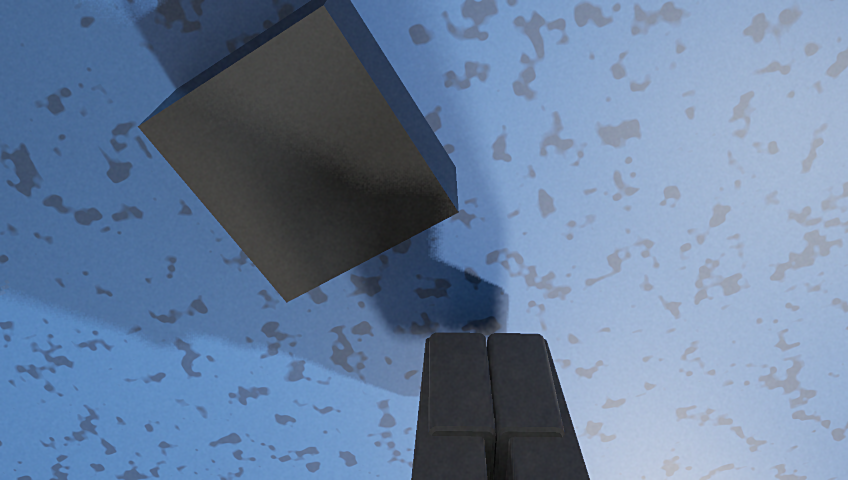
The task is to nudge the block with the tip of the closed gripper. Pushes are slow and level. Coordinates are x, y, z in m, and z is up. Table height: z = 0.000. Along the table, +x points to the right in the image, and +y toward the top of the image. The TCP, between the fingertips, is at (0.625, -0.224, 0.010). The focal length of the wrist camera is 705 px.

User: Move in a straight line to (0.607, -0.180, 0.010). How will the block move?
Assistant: It slides, and turns counterclockwise by about 25° (seen from above).
